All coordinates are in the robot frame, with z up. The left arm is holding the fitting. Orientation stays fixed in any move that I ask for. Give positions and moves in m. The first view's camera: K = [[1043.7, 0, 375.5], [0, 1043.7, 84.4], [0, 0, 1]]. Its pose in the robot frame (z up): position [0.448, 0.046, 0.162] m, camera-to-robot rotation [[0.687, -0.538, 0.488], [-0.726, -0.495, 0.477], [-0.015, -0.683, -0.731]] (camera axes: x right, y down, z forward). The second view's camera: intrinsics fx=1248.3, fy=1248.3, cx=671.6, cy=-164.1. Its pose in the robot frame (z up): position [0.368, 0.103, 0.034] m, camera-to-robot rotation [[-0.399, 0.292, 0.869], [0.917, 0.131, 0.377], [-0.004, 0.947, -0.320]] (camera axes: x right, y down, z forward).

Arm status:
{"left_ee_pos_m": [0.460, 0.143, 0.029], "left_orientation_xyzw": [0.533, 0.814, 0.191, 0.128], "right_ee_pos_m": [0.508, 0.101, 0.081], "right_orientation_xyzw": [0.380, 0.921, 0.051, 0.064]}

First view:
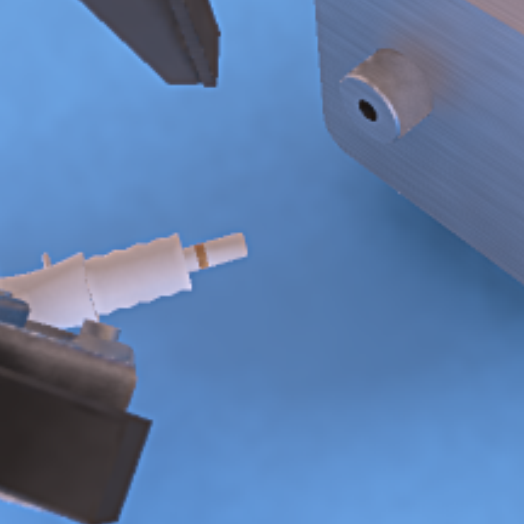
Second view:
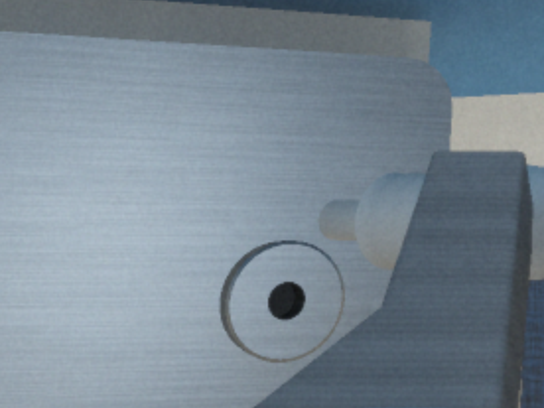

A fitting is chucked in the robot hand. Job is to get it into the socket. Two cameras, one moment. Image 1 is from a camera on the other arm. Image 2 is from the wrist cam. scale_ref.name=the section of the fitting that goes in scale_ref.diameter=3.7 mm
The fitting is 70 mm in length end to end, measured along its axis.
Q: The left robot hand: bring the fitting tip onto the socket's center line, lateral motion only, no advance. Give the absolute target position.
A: [0.460, 0.143, 0.037]

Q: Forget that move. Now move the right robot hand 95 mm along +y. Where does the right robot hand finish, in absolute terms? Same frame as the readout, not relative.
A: [0.508, 0.196, 0.081]
